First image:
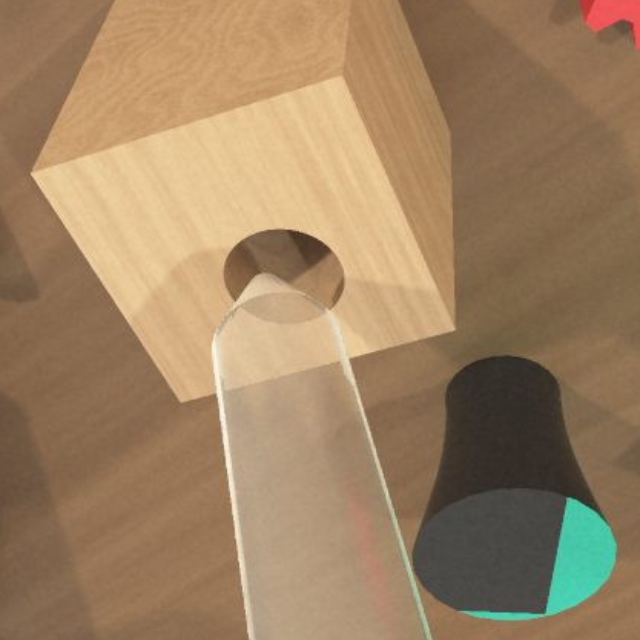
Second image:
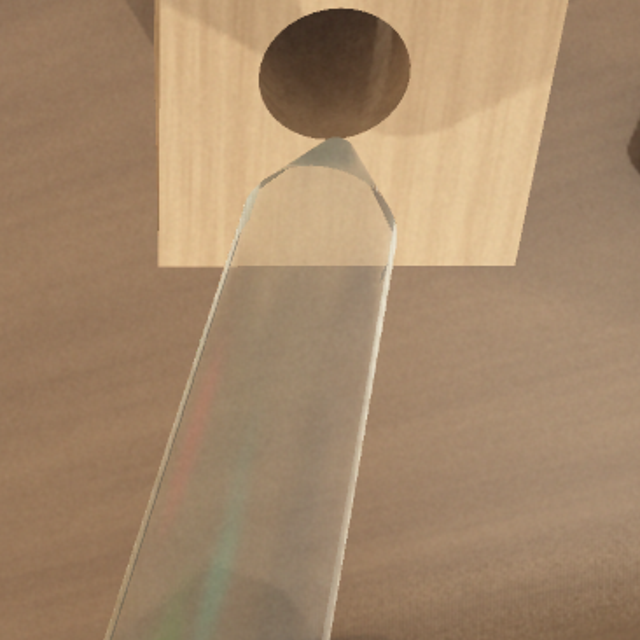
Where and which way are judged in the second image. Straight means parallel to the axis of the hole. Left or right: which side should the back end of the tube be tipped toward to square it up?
Right
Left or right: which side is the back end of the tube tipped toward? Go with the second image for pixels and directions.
Left
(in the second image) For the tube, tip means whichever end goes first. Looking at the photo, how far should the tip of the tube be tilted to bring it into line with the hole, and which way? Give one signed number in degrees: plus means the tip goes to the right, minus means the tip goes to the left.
-14°
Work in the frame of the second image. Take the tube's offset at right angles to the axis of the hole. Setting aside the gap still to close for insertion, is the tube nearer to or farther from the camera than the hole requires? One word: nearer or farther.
farther
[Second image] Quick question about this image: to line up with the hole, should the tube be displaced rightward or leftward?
It should be displaced rightward.
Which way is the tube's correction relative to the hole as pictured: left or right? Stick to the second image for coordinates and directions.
Right
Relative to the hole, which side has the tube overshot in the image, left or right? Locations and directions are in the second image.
Left
